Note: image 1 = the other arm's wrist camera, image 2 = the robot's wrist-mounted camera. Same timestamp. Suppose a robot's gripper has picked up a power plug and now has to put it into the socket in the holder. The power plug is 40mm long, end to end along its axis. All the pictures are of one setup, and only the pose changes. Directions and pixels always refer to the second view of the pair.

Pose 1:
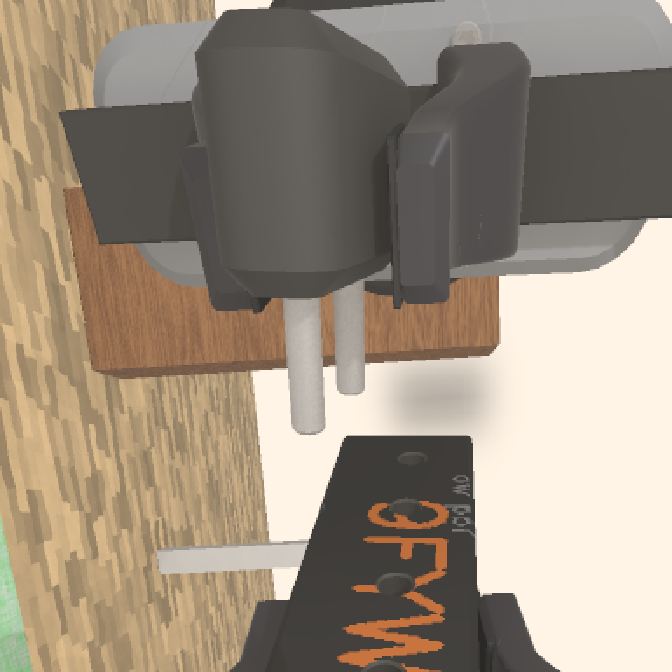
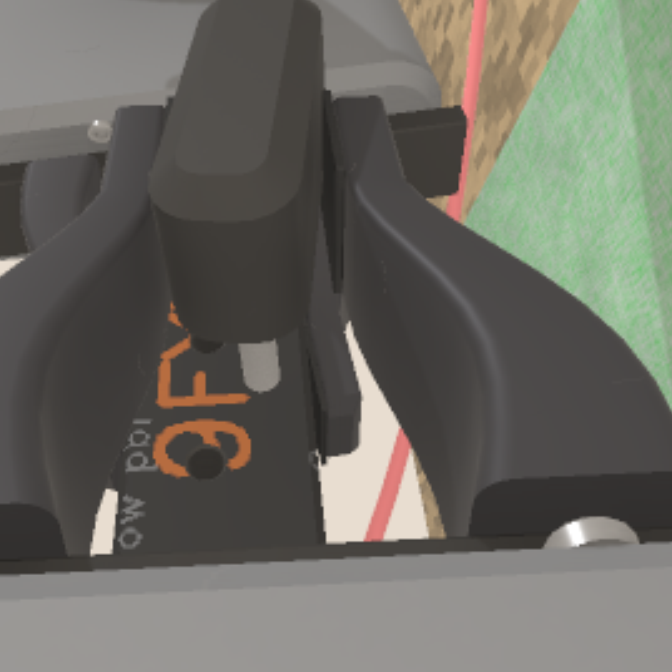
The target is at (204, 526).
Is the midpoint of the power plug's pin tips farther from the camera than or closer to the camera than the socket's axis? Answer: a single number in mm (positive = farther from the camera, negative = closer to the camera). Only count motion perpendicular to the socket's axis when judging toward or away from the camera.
+15.9
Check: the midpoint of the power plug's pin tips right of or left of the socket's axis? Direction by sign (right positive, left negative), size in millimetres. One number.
+11.0
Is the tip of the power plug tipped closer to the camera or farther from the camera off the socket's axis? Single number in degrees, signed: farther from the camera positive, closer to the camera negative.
+5
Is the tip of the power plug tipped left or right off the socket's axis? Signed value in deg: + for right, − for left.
+3
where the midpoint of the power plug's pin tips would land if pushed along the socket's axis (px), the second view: (276, 415)
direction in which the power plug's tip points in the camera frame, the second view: [0.08, 0.76, 0.64]

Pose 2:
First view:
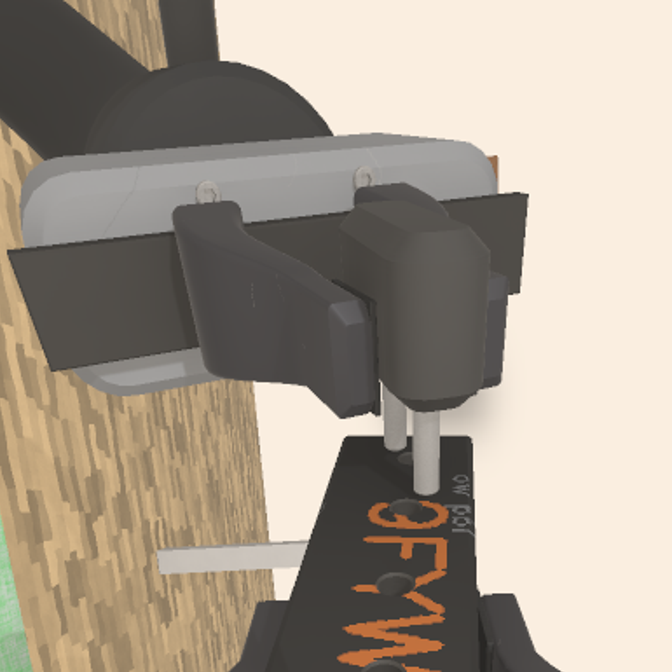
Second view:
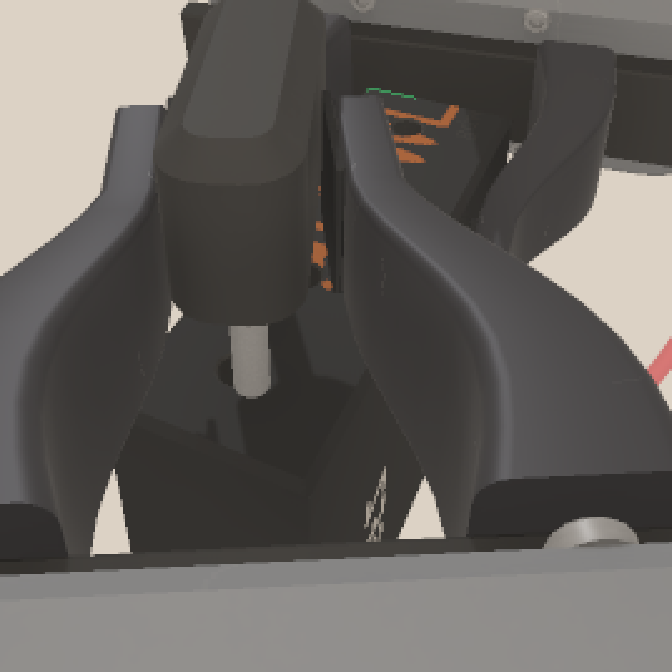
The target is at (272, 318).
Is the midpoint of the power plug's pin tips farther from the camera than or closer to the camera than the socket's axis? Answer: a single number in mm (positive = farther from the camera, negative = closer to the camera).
-2.7
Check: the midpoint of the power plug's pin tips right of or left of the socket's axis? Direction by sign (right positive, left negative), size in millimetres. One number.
-1.5
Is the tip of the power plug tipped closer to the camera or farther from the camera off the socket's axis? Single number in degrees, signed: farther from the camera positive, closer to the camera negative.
0
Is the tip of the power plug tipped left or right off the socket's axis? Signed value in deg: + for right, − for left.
0
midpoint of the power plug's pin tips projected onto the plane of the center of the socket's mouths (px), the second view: (262, 334)
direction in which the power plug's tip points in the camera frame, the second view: [0.03, 0.83, 0.56]

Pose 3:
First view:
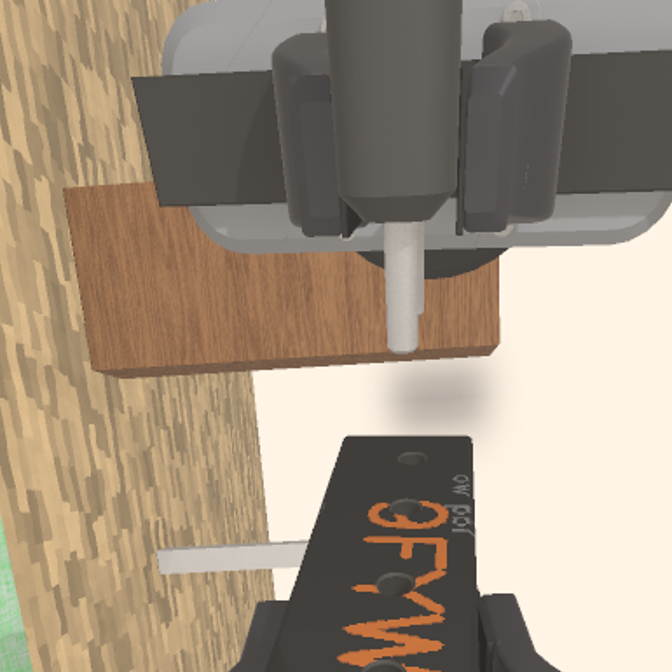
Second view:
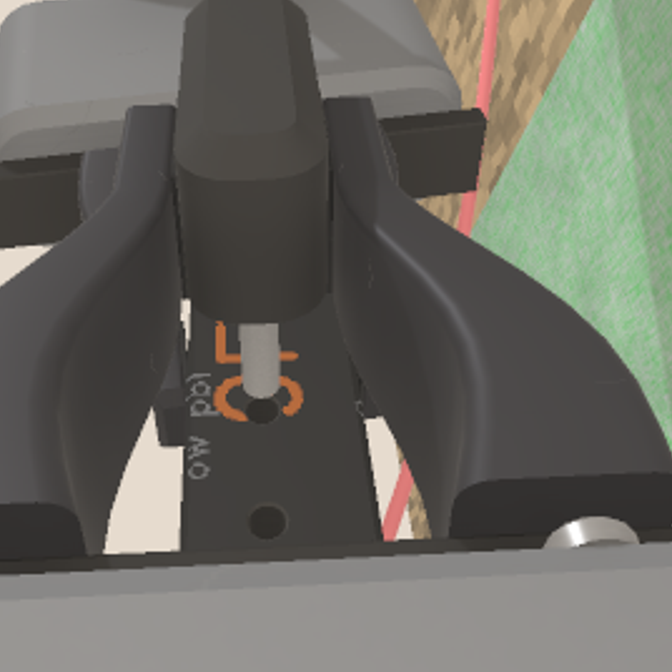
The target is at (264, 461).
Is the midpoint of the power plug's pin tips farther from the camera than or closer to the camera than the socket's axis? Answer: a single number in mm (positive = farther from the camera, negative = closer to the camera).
0.0
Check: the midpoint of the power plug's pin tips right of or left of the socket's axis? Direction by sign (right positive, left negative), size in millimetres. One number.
0.0
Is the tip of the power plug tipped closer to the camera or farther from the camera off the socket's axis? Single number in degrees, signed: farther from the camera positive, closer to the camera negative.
0
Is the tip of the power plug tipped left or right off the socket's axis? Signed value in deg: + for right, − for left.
0
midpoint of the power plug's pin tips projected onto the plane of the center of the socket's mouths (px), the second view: (264, 461)
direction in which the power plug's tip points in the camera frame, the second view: [0.03, 0.84, 0.55]

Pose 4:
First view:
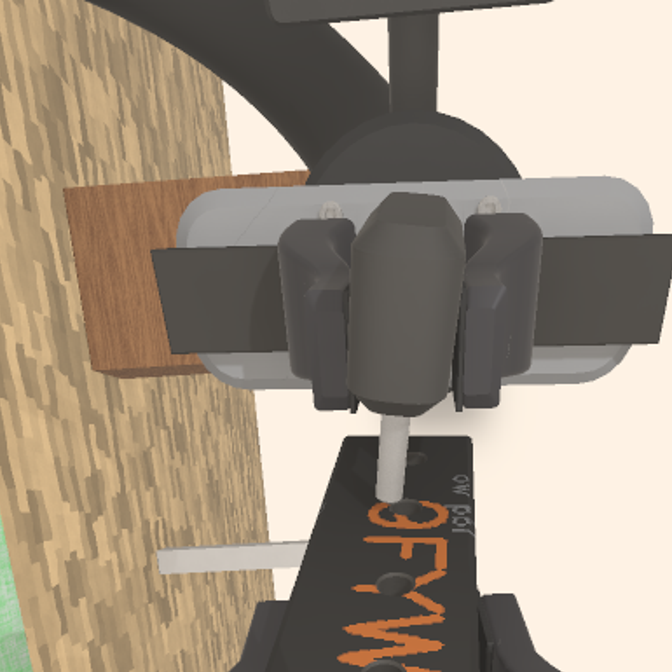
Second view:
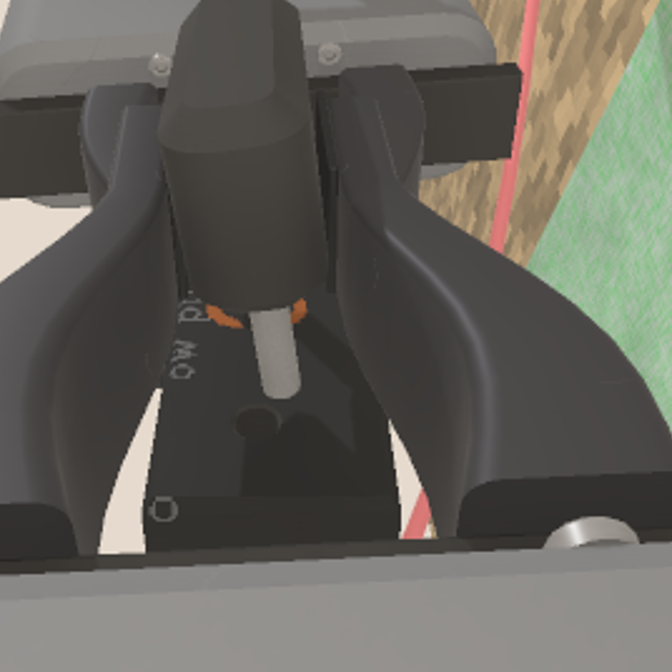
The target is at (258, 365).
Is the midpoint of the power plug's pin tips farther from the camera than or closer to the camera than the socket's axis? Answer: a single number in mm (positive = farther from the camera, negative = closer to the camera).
+2.3
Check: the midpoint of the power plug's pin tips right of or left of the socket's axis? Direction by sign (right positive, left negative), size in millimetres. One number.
+2.9
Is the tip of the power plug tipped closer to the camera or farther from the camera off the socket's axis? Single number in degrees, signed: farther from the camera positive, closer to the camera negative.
0
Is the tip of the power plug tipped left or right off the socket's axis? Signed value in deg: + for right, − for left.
+6
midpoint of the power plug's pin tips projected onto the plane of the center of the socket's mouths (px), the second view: (281, 352)
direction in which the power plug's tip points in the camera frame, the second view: [0.13, 0.88, 0.46]

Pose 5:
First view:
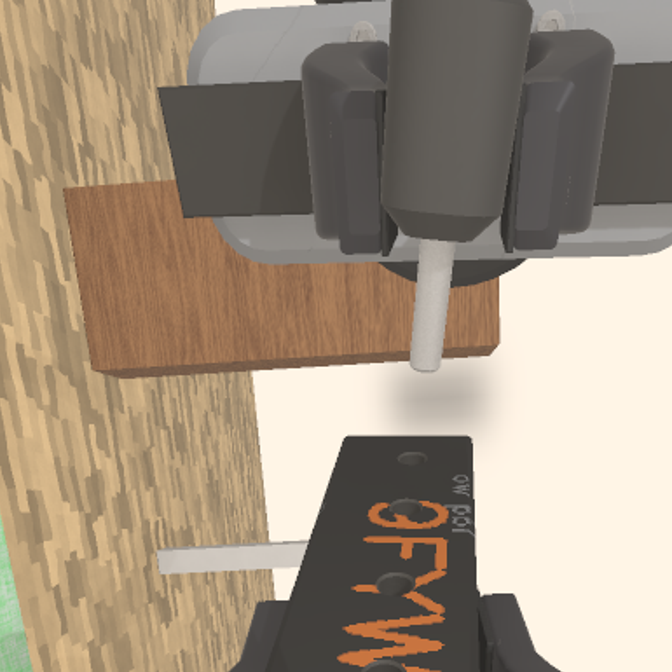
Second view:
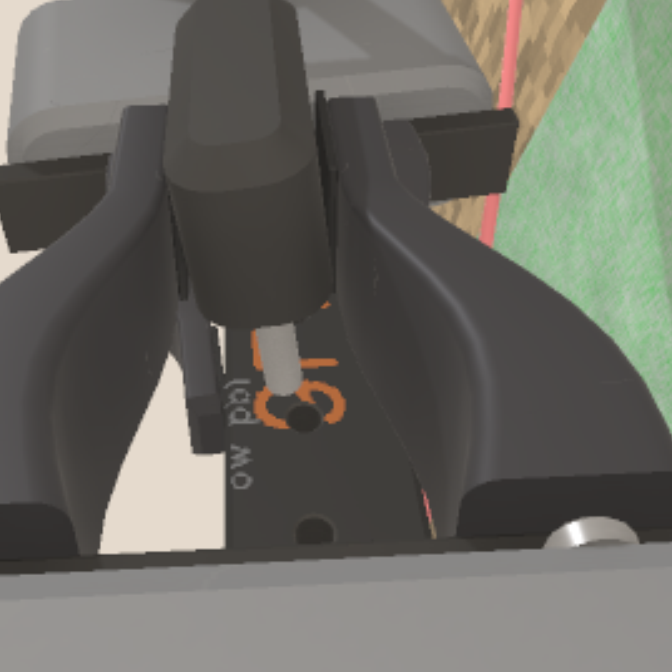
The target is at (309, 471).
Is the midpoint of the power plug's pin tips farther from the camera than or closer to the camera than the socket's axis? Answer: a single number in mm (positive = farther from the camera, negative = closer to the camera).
+3.6
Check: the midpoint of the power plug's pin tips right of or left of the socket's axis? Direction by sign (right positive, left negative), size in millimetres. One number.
-3.5
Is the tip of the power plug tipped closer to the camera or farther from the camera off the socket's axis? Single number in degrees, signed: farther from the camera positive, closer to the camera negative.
+2
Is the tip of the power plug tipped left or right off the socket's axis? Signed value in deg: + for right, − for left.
+6
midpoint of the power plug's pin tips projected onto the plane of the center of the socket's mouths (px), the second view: (283, 449)
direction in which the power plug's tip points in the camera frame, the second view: [0.13, 0.82, 0.56]
